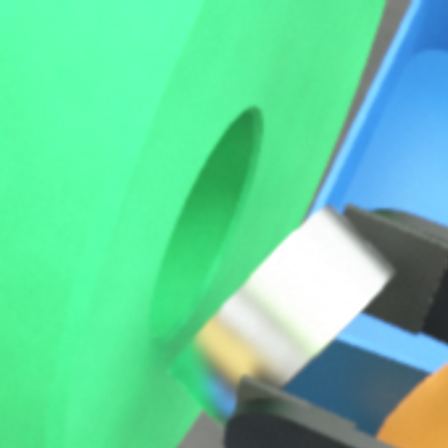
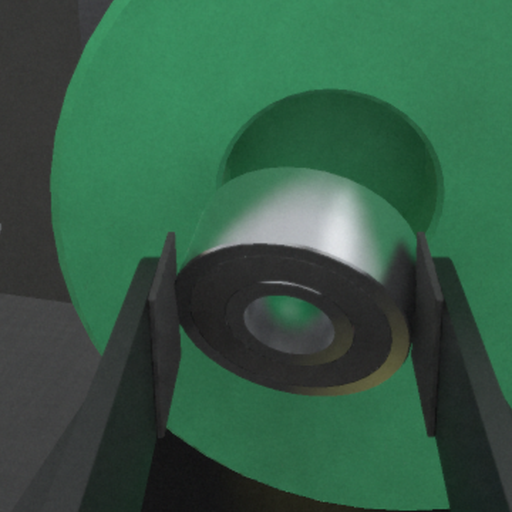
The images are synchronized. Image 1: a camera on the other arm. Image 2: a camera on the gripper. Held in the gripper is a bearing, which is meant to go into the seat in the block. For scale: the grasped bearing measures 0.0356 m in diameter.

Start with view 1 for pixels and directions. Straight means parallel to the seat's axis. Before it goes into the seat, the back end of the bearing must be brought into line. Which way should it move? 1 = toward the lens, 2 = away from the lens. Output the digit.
1

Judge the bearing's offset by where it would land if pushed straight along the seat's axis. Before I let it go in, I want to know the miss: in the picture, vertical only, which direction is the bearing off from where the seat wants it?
Down

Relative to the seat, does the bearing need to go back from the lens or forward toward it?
Forward toward the lens, 1.3 mm.

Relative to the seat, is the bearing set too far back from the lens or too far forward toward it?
Too far back from the lens, 1.3 mm.

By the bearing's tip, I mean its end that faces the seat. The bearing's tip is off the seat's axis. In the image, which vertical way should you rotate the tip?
Down
